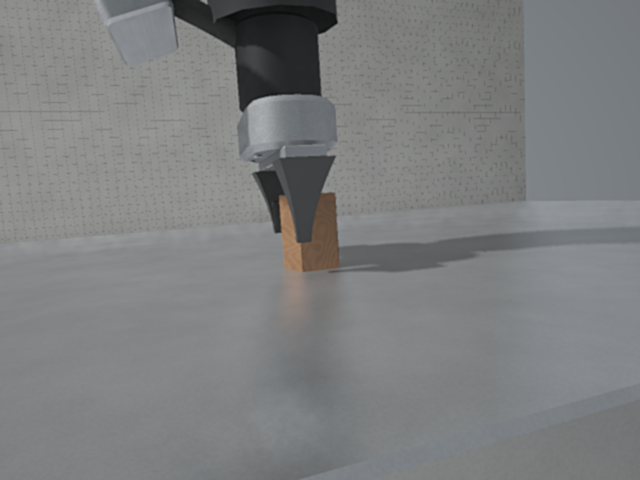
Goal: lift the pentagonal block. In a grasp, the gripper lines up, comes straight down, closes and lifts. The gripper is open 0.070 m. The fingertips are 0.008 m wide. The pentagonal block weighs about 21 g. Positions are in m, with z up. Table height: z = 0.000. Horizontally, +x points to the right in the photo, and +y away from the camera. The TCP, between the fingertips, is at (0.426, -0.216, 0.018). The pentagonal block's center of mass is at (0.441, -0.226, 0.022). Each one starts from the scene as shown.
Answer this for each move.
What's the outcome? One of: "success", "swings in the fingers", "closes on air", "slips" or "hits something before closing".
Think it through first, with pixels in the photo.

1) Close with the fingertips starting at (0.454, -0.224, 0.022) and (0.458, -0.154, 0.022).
Open fingertips: (334, 228) and (336, 221)
Their height above the table: 0.022 m
Way in: a finger hits the pentagonal block at (335, 193).
Answer: hits something before closing

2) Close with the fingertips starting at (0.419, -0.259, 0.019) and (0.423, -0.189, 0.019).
Open fingertips: (270, 244) and (287, 232)
Their height above the table: 0.019 m
Way in: clear.
The fingers overlap it by 0.025 m from their tips.
They meet a corner or a slope.
That's too steep for friction to hold.
Answer: slips

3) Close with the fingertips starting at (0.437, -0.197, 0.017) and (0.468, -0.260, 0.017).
Open fingertips: (308, 234) and (363, 241)
Their height above the table: 0.017 m
Way in: clear.
The fingers overlap it by 0.027 m from their tips.
Width at the pads: 0.032 m
Once gripped, the pads press on it head-on.
Weight: about 21 g
Center of mass: (312, 230), 0.010 m horizontally from the middle of where it's gripped
The pads can hold that.
Answer: success

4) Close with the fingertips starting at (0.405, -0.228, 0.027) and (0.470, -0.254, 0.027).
Open fingertips: (252, 226) and (365, 222)
Their height above the table: 0.027 m
Way in: clear.
The fingers overlap it by 0.017 m from their tips.
They meet a corner or a slope.
That's too steep for friction to hold.
Answer: slips

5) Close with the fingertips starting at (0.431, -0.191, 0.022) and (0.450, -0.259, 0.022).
Open fingertips: (299, 227) and (328, 235)
Their height above the table: 0.022 m
Way in: clear.
The fingers overlap it by 0.022 m from their tips.
Width at the pads: 0.032 m
Once gripped, the pads press on it head-on.
Weight: about 21 g
Center of mass: (312, 230), 0.002 m horizontally from the middle of where it's gripped
The pads can hold that.
Answer: success

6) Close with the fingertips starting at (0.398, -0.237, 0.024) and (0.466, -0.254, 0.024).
Open fingertips: (237, 233) and (357, 228)
Their height above the table: 0.024 m
Way in: clear.
The fingers overlap it by 0.020 m from their tips.
They meet a corner or a slope.
That's too steep for friction to hold.
Answer: slips
